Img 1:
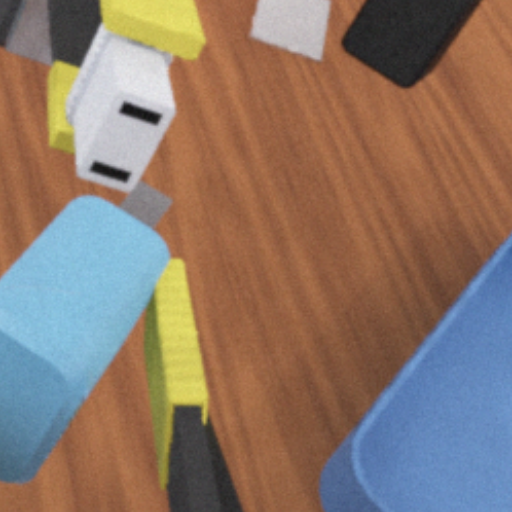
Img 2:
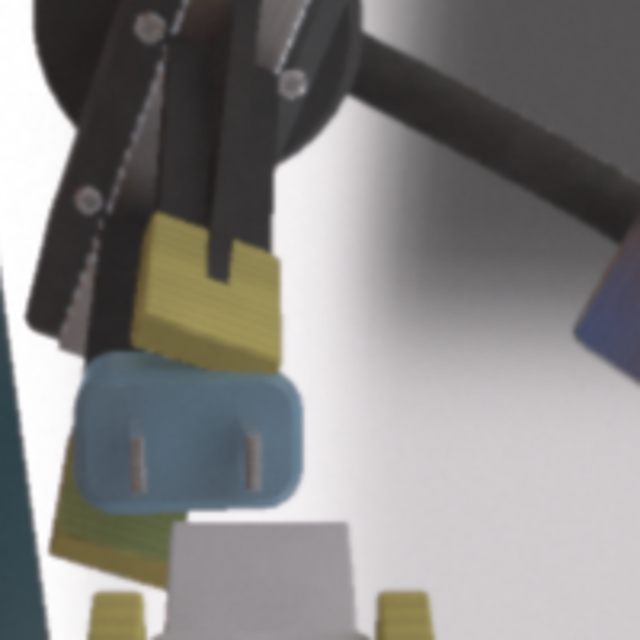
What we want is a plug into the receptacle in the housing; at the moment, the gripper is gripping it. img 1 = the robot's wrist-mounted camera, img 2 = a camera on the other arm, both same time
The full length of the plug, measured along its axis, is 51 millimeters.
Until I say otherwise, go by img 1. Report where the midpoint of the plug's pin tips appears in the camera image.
(140, 219)

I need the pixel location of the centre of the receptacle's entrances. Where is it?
(125, 143)

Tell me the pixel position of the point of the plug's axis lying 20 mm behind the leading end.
(92, 282)

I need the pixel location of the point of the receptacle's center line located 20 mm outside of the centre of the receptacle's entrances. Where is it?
(134, 213)

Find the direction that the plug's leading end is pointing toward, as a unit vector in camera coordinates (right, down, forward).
[0.44, -0.46, 0.77]

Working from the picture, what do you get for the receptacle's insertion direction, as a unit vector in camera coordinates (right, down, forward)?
[-0.01, -0.59, 0.81]

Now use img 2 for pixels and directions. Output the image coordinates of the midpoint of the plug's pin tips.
(196, 464)

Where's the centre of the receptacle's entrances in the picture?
(260, 561)

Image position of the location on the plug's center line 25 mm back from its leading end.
(187, 435)

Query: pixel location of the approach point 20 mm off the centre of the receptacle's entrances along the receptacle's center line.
(260, 453)

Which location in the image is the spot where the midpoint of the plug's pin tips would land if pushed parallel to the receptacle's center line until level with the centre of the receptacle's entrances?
(192, 522)

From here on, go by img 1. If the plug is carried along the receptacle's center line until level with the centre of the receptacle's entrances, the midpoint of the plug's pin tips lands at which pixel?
(135, 183)

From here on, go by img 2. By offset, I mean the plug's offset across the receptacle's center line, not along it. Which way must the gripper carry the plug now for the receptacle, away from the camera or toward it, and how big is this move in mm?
Away from the camera, 4.9 mm.

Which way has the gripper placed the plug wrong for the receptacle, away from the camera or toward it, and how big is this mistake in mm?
Toward the camera, 4.9 mm.

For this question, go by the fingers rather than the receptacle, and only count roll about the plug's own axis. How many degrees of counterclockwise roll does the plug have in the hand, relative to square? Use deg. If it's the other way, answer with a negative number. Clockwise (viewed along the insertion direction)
-22

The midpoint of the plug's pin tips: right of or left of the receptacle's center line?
Left

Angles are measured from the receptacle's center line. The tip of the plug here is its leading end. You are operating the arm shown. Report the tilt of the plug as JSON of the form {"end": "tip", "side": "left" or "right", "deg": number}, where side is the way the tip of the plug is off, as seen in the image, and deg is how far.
{"end": "tip", "side": "right", "deg": 4}

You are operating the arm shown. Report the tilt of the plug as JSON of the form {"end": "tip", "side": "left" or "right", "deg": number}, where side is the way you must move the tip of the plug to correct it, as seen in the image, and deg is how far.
{"end": "tip", "side": "left", "deg": 4}

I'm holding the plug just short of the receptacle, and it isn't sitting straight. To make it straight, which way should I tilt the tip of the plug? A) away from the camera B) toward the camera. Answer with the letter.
A

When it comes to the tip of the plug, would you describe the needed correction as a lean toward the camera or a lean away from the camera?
Away
